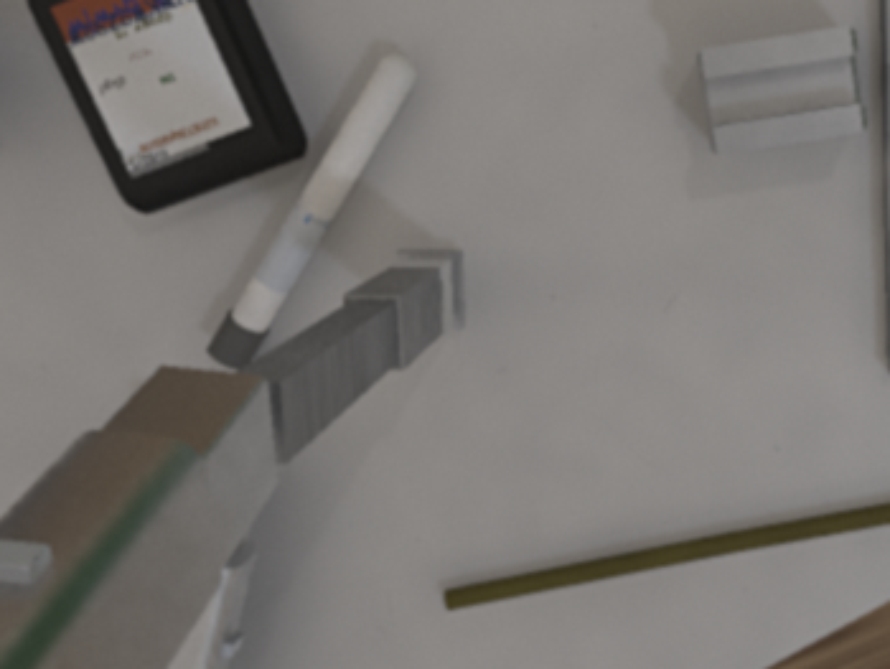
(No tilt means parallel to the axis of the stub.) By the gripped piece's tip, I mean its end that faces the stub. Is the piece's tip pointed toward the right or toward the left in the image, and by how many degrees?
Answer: Toward the right, 2°
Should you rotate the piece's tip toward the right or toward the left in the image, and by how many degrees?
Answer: Toward the left, 2°
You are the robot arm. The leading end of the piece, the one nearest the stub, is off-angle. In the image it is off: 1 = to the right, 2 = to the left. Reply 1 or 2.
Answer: 1
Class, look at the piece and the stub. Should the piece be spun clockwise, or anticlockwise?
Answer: anticlockwise
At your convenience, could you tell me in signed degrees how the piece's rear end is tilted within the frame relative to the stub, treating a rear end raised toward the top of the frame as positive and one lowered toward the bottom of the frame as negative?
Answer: -16°
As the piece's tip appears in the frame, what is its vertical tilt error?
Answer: Tip tilted up
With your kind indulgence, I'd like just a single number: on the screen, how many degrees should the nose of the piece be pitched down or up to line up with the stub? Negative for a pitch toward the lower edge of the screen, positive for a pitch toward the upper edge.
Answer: -16°
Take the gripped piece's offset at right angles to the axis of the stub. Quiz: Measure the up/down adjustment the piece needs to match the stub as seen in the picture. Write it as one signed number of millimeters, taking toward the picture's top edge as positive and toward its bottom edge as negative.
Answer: -3 mm
